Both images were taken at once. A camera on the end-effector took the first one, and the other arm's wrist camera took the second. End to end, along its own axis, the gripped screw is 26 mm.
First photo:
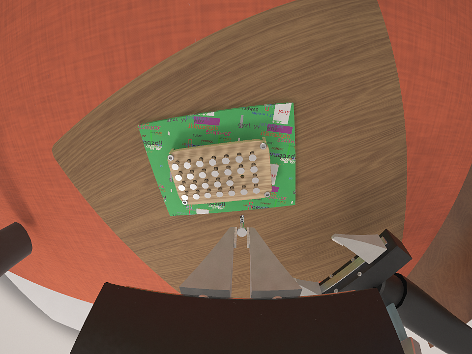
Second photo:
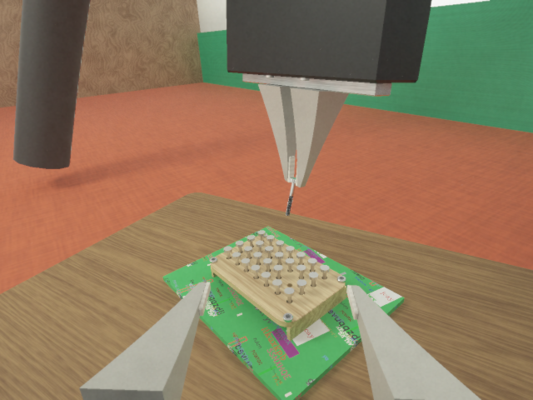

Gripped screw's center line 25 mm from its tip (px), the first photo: (241, 231)
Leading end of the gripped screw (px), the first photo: (242, 216)
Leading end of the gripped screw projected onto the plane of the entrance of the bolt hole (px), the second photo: (289, 284)
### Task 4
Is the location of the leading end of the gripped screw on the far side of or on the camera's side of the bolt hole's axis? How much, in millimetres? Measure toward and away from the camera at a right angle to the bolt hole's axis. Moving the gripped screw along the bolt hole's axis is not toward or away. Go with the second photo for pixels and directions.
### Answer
Far side, 0.2 mm
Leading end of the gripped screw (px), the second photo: (287, 215)
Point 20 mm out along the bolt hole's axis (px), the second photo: (289, 263)
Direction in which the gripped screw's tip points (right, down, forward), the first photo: [0.04, -0.26, 0.97]
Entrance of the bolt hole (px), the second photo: (289, 284)
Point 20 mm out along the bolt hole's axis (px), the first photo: (242, 188)
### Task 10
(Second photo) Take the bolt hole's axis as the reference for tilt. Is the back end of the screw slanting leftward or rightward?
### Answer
It slants rightward.
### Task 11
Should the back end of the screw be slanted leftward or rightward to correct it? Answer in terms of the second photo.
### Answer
It should be slanted leftward.
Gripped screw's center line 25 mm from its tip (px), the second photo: (294, 179)
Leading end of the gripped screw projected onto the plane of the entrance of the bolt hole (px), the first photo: (242, 176)
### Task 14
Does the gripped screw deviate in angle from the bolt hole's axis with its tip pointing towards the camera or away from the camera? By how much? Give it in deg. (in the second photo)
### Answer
Towards, 10 deg
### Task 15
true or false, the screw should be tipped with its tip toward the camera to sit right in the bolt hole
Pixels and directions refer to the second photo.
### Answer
false
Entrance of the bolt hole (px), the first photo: (242, 176)
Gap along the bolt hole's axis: 59.7 mm
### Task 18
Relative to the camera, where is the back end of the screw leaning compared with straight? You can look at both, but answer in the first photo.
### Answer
Toward the camera
